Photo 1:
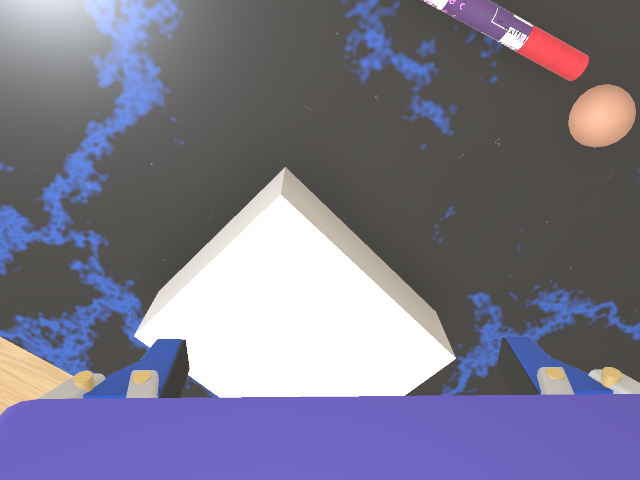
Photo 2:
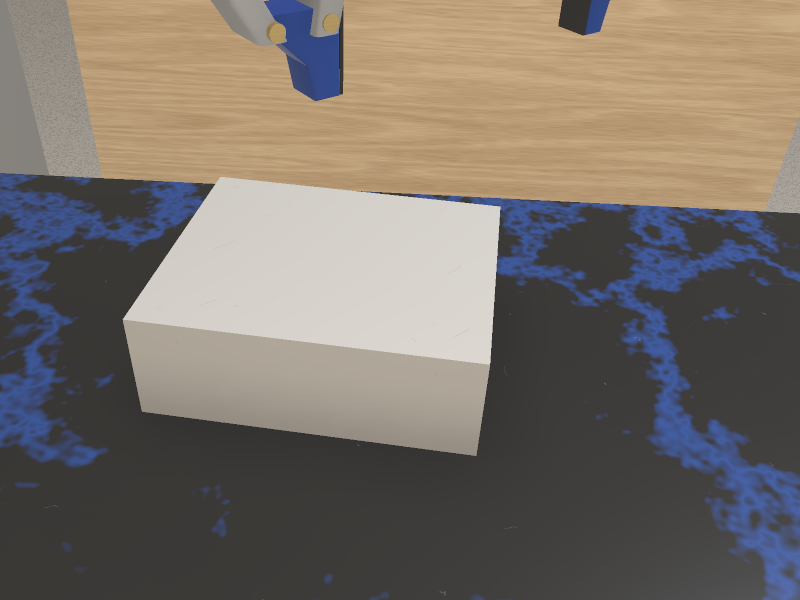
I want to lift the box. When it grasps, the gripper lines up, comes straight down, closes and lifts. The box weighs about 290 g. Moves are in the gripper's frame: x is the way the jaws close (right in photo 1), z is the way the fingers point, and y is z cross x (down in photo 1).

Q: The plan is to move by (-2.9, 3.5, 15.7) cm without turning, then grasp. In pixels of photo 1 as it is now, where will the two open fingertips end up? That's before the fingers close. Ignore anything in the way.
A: (206, 242) and (357, 242)

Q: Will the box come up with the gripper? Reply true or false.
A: false
